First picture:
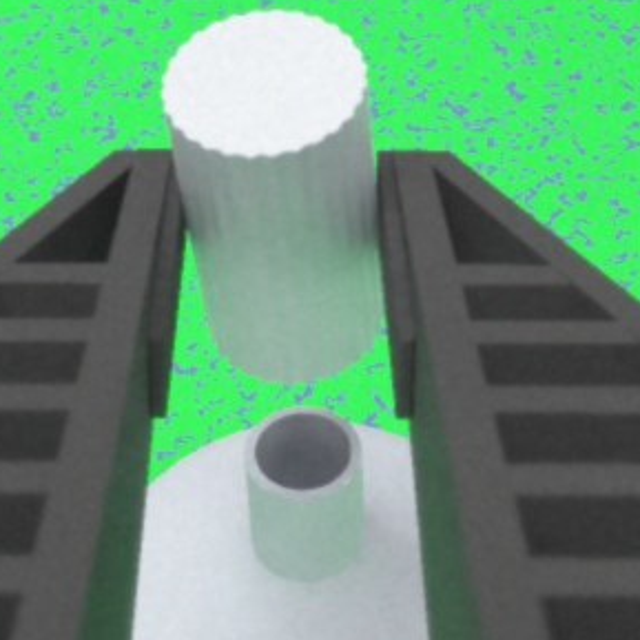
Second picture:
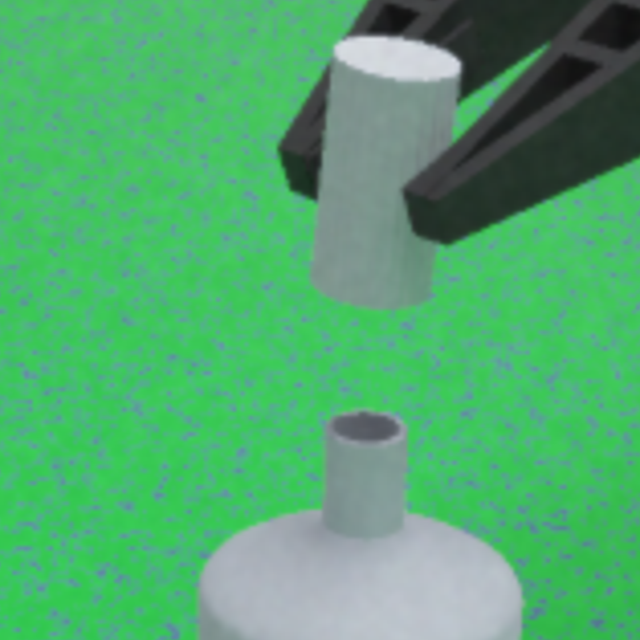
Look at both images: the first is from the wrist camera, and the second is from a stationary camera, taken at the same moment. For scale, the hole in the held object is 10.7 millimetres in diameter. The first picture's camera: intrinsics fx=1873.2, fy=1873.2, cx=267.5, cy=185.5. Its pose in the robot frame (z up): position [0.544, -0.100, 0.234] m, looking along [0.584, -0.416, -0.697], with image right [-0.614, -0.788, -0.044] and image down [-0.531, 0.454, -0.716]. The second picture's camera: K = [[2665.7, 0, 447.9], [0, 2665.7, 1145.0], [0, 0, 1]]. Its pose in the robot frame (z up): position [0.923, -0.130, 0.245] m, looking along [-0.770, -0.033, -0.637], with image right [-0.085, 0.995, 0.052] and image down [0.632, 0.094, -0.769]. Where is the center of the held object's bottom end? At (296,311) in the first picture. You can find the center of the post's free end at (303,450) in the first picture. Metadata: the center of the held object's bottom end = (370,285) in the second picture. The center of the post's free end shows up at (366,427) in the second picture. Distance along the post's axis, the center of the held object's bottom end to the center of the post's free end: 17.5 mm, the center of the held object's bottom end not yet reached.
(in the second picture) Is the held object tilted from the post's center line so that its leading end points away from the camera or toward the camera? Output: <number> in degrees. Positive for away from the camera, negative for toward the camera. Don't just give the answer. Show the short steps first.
Leading end at (370,285)
20 mm back along its center line: (391,110)
If it were straight, that would be at (376,110)
The difference has a component of 0.7 px away from the camera
At about 3.05 px/mm, that's 0.7 / 3.05 = 0.2 mm
Its upper end leans asin(0.2 / 20) = 1° that way, so its leading end points toward the camera
Final answer: -1
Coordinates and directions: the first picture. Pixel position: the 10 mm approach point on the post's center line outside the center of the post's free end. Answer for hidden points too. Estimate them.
(299,375)
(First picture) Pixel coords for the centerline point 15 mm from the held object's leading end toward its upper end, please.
(278,184)
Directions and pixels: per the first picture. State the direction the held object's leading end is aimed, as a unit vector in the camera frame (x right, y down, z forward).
[0.10, 0.67, 0.74]
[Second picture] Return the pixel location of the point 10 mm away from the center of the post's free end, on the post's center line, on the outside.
(369,347)
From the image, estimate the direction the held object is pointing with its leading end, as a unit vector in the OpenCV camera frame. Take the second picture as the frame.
[-0.14, 0.77, 0.62]
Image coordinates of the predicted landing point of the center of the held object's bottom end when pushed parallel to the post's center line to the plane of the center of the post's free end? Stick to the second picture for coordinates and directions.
(365,427)
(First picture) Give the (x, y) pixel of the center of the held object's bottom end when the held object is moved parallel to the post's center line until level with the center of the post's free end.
(303,449)
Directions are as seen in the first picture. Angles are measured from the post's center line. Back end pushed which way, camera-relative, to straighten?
Away from the camera.
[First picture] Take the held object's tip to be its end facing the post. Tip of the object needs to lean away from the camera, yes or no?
No
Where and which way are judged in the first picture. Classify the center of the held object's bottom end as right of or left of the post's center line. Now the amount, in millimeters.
0.0 mm
